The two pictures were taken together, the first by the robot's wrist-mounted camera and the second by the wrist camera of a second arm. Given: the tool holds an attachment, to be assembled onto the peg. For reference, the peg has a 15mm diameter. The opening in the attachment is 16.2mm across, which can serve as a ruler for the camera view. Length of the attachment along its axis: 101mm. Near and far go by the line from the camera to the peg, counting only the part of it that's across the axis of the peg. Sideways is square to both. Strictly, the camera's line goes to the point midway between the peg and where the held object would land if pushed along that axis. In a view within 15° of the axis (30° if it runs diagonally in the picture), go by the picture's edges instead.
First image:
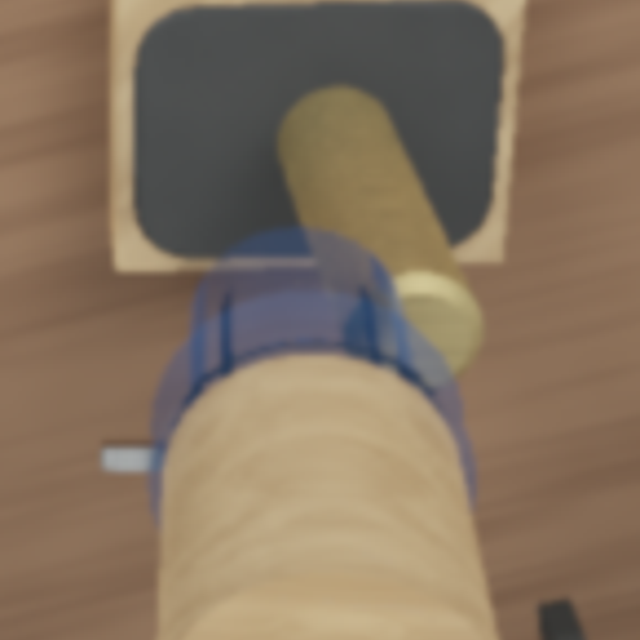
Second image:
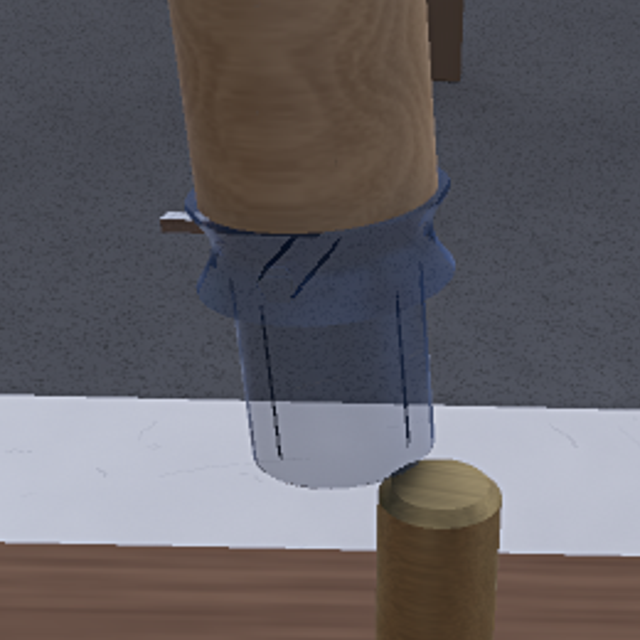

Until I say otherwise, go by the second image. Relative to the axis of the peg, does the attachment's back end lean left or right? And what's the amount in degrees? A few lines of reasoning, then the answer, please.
Leading end at (344, 444)
50 mm back along its center line: (302, 37)
If it were straight, that would be at (345, 39)
The difference has a component of 43.5 px left
At about 9.34 px/mm, that's 43.5 / 9.34 = 4.7 mm
Its back end leans asin(4.7 / 50) = 5° that way, so its leading end points right
Answer: 5 degrees left
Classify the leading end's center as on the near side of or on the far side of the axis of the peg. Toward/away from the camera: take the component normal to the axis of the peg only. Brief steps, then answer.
The second image: leading end at (344, 444), peg at (440, 483)
The first image: leading end at (296, 321), peg at (416, 342)
Let g be the gap along the axis, d the offset away from the second image's camera, and s the offset to the right in the second image
s ≈ -11.7 mm
In the second image it looks 4.4 mm out along the axis: 0.85 g + 0.52 d + 0.02 s = 4.4
In the first image it looks -6.5 mm out along the axis: 0.5 g - 0.86 d + 0.1 s = -6.5
Solving: g = 1.2 mm, d = 6.9 mm
Answer: far side
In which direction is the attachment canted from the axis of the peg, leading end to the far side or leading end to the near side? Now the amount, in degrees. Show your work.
If it were straight, the attachment would be seen about 60° from end-on
It's seen about 62° from end-on
Its back end leans 62 - 60 = 2° to the far side, so its leading end points to the near side
Answer: 2 degrees to the near side
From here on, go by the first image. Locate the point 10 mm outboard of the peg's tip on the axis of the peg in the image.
(434, 388)
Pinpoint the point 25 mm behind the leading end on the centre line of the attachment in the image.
(307, 442)
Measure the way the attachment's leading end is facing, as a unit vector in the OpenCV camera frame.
[0.12, -0.42, 0.90]
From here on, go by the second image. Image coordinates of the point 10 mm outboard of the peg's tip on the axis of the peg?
(442, 410)
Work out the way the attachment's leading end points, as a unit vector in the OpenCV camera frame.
[0.05, 0.89, 0.45]
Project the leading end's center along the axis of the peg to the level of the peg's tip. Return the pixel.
(344, 452)
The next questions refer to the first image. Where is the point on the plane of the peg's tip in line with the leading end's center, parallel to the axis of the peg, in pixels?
(294, 316)
